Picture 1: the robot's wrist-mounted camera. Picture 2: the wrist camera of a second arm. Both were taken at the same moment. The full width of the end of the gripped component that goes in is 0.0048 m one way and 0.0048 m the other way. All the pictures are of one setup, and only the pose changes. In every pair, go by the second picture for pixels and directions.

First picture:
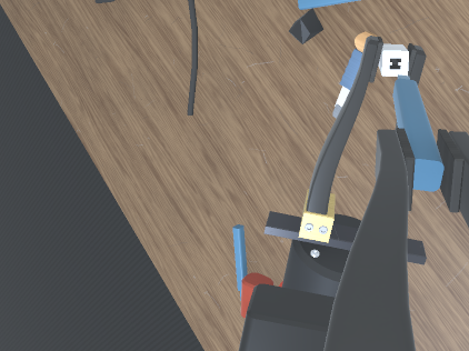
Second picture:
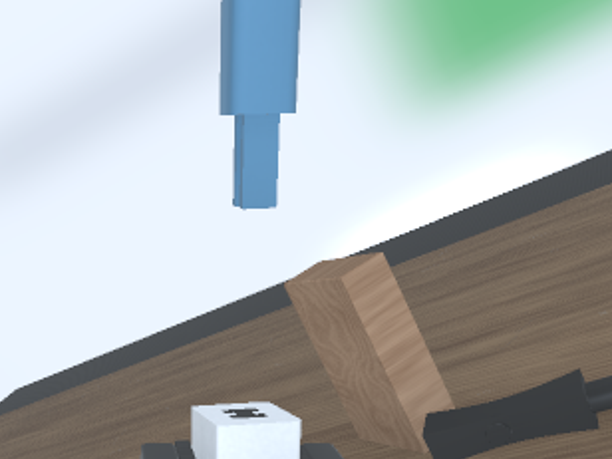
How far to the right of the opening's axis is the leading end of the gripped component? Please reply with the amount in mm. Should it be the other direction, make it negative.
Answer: 0.6
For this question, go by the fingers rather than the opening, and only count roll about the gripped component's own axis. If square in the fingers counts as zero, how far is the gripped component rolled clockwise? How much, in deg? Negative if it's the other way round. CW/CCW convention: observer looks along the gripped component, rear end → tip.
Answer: 5
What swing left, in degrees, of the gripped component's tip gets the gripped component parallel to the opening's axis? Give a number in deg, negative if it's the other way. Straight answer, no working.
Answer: 0
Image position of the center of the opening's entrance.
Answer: (244, 413)

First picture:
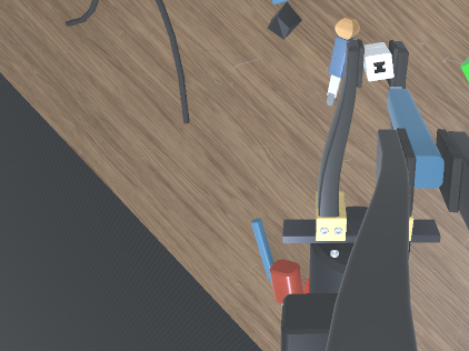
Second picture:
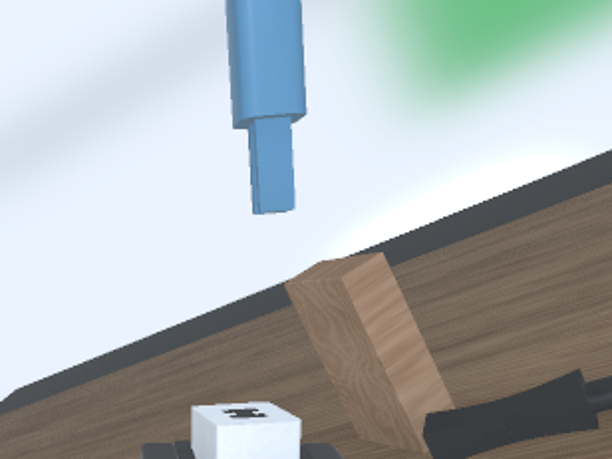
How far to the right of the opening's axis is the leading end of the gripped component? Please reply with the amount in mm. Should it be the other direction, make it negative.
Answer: 3.3
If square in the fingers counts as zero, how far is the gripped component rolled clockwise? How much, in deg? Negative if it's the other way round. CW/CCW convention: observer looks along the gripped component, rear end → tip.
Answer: -1
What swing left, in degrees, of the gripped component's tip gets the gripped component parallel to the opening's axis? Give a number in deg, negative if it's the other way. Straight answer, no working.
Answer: 5
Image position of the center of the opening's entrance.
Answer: (244, 413)
